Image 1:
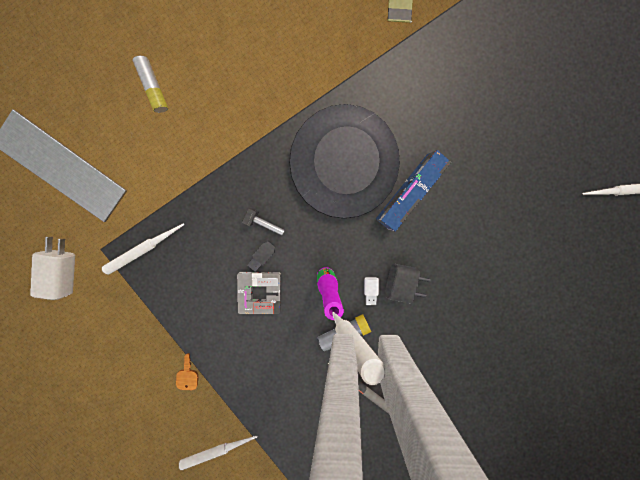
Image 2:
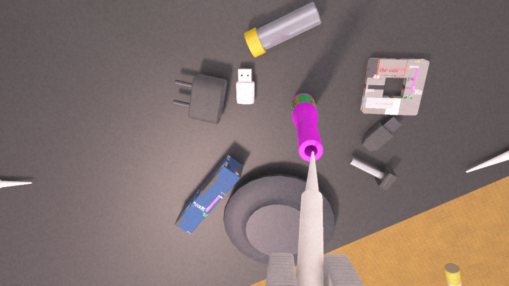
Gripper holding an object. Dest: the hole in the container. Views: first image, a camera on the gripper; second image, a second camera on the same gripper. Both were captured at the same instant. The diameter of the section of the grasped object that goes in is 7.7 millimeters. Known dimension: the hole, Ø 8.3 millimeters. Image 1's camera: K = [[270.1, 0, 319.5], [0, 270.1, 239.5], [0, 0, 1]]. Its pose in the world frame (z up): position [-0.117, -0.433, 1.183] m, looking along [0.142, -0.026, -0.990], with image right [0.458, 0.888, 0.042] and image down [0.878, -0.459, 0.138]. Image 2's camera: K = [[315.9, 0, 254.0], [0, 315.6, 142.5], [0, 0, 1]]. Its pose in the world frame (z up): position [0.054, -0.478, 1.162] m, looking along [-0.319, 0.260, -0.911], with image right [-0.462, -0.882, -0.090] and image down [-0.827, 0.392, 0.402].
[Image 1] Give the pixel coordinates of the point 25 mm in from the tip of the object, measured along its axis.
(339, 321)
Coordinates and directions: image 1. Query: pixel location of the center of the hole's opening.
(334, 311)
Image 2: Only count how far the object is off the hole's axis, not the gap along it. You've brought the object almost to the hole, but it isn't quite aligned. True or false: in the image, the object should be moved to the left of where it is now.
True
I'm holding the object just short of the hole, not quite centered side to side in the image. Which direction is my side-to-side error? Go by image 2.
Rightward.
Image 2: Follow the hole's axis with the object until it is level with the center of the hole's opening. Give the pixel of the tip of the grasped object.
(312, 150)
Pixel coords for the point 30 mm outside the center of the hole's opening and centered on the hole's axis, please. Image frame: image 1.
(338, 328)
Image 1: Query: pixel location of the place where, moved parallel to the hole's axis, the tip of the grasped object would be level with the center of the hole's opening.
(332, 311)
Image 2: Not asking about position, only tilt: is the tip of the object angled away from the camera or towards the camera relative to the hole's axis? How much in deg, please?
8° towards
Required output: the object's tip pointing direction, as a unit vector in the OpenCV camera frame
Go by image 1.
[-0.12, 0.02, 0.99]
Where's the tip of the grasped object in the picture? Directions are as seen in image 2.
(312, 152)
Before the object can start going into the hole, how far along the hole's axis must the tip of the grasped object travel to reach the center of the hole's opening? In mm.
2.5 mm
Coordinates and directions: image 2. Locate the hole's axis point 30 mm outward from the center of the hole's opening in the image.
(314, 174)
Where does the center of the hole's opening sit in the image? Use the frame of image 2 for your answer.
(310, 150)
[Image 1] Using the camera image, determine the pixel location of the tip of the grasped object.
(333, 312)
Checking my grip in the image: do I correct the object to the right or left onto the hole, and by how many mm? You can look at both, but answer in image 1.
Right, 1.0 mm
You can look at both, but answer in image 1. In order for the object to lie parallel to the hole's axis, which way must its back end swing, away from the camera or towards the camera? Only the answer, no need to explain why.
away
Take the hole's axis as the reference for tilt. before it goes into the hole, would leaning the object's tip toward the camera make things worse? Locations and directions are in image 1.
no
